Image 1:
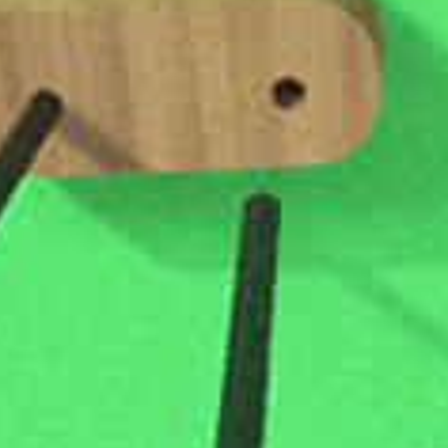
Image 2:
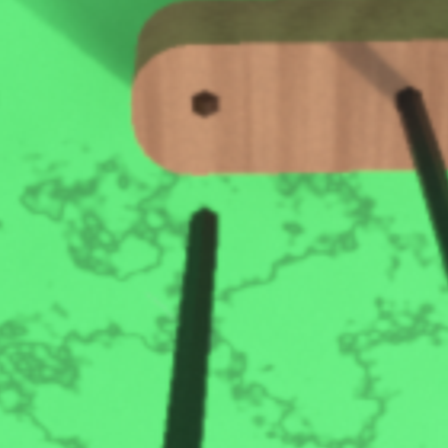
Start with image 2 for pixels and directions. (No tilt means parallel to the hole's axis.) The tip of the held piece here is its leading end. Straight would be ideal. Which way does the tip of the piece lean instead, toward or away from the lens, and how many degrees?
Away from the lens, 3.3°
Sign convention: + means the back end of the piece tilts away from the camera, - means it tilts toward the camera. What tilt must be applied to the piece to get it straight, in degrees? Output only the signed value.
+3.3
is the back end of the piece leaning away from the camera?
no
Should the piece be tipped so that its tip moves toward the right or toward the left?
Its tip should move toward the left.
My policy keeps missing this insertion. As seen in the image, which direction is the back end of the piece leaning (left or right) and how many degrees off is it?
Left, 2.6 degrees
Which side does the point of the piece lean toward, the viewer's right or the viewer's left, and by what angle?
The viewer's right, 2.6°
